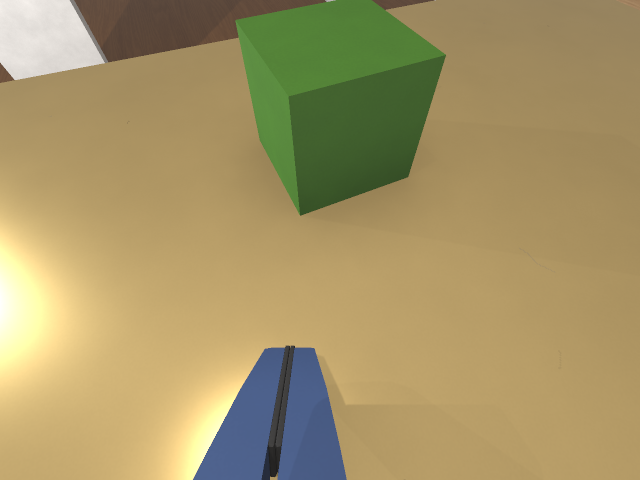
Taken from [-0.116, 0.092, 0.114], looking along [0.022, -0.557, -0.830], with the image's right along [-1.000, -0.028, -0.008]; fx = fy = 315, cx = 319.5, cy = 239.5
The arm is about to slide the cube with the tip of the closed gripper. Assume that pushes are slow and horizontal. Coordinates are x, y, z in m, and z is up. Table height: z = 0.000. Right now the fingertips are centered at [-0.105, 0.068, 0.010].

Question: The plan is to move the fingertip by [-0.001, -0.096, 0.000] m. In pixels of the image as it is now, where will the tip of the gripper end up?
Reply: [309, 153]

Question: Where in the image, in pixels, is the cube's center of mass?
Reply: [331, 107]

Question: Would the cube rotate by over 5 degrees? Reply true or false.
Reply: true

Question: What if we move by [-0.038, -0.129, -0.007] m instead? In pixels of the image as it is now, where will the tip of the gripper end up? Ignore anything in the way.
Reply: [376, 124]

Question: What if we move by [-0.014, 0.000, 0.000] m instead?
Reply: [334, 358]

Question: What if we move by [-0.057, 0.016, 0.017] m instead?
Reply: [513, 413]
